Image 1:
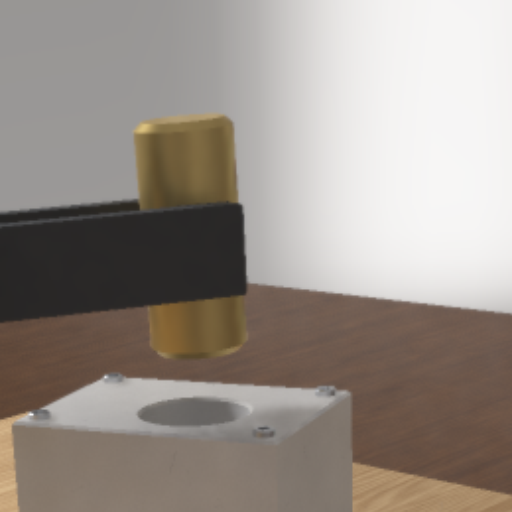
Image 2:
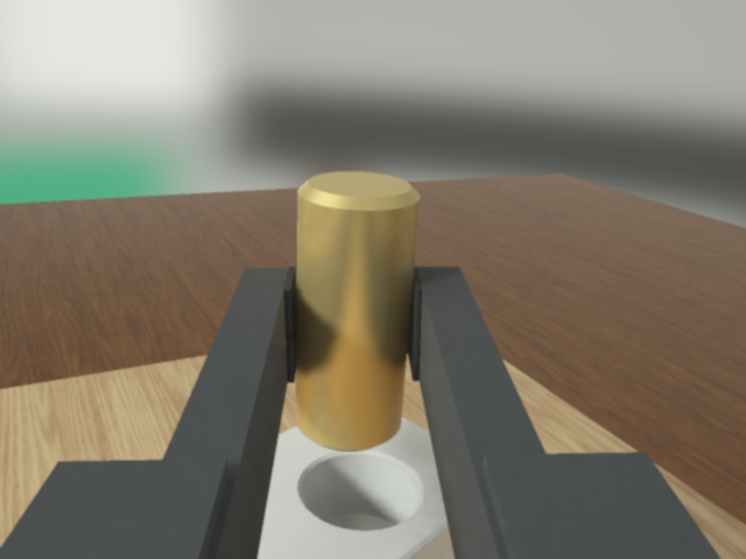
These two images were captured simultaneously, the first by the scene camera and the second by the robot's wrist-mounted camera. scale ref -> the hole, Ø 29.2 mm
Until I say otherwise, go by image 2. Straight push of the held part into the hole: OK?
Not yet. Shift the held part 4 mm right and 3 mm closer to the camera. Then push it straight in.
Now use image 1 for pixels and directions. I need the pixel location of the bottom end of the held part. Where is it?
(199, 350)
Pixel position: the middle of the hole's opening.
(194, 411)
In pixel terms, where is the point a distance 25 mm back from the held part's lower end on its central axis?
(192, 254)
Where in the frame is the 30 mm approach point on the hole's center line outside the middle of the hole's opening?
(190, 298)
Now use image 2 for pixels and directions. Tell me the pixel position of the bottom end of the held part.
(348, 424)
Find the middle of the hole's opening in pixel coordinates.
(361, 486)
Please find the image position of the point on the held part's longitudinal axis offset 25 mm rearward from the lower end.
(352, 331)
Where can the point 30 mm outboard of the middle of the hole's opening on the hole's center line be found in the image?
(368, 377)
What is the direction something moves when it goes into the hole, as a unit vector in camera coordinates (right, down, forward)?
[-0.06, 0.93, 0.35]
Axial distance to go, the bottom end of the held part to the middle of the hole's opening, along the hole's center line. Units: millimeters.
15 mm
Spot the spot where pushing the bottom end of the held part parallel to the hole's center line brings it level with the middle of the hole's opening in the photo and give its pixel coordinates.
(345, 477)
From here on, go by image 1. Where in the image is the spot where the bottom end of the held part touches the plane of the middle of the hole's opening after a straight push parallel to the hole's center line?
(201, 406)
